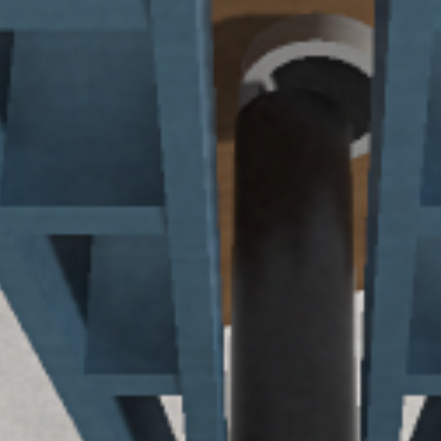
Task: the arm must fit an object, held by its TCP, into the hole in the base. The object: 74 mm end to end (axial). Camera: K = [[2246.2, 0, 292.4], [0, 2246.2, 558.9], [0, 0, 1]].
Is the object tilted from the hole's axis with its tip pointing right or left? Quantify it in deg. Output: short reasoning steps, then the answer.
Tip at (292, 129)
20 mm back along its center line: (292, 340)
If it were straight, that would be at (277, 327)
The difference has a component of 16.0 px right
At about 14.27 px/mm, that's 16.0 / 14.27 = 1.1 mm
Its tail end leans asin(1.1 / 20) = 3° that way, so its tip points left
Answer: left, 3°
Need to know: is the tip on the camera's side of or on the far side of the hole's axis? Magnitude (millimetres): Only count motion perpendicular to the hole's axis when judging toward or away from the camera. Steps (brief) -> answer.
Tip at (292, 129), hole at (319, 103)
Gap along the axis ≈ 0.5 mm
Pushed straight in, it lands at (293, 124)
Its miss has a component of 23.0 px away from the camera
Scale that way ≈ 10.06 px/mm
Offset = 23.0 / 10.06 = 2.3 mm
Answer: far side, 2.3 mm
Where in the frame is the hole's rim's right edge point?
(380, 108)
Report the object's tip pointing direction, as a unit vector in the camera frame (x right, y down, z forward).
[0.00, -0.84, 0.54]
